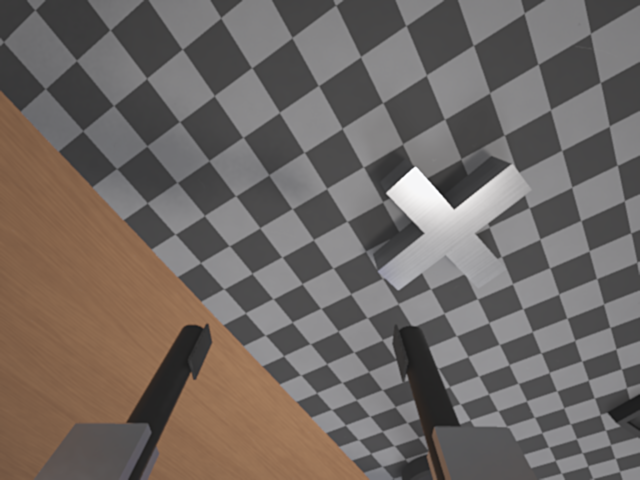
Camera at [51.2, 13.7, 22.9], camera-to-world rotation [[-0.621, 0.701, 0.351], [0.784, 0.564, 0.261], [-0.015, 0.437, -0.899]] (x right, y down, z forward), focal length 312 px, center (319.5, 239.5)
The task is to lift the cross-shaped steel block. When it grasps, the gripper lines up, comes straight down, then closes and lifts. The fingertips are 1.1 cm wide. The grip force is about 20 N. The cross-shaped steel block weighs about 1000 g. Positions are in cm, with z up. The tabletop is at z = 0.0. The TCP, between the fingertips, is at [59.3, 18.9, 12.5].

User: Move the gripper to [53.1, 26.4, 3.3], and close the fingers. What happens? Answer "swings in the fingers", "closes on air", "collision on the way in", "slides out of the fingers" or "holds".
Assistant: closes on air

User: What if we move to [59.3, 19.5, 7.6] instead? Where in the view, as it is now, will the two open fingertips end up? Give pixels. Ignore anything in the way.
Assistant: [248, 278] and [384, 278]

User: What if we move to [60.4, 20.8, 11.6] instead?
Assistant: [239, 351] and [401, 352]

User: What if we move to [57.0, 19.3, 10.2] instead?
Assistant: [257, 275] and [423, 276]

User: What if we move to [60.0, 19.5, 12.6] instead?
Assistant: [214, 350] and [392, 351]

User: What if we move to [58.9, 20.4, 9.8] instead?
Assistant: [257, 305] and [409, 306]

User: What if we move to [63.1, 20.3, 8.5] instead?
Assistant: [220, 334] and [351, 335]

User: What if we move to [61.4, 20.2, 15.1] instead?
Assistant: [191, 427] and [391, 429]
